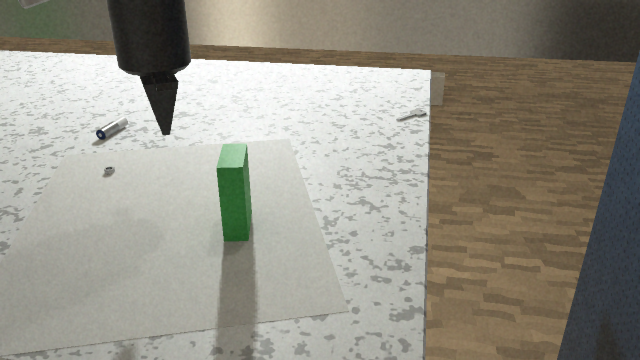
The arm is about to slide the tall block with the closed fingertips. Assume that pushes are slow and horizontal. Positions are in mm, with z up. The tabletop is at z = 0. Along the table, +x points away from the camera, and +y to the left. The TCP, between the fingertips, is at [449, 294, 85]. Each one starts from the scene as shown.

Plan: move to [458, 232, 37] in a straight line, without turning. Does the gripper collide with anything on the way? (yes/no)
yes

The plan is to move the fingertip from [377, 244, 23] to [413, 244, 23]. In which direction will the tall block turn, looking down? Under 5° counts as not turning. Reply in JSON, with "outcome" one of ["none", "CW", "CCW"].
{"outcome": "CW"}
